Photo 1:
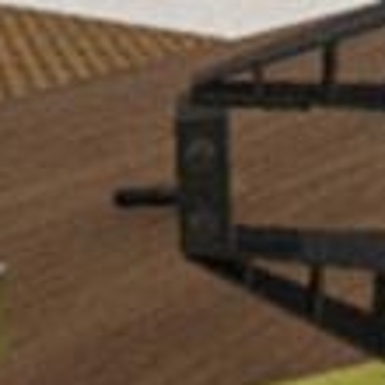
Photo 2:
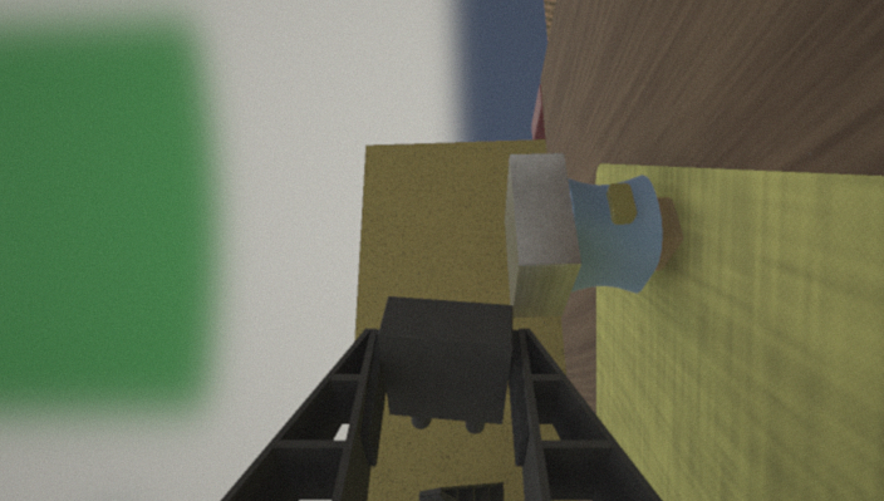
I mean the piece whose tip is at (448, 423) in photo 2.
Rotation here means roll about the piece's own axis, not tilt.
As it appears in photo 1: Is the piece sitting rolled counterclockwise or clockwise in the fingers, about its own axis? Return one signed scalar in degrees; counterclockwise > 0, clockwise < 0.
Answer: 5

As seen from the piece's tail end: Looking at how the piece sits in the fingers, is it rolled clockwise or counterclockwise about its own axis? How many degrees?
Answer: clockwise, 5°

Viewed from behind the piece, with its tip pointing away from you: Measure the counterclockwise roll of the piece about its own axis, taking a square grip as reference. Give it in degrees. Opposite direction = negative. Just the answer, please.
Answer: -5

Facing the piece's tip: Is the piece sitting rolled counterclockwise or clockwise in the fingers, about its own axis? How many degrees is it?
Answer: counterclockwise, 5°
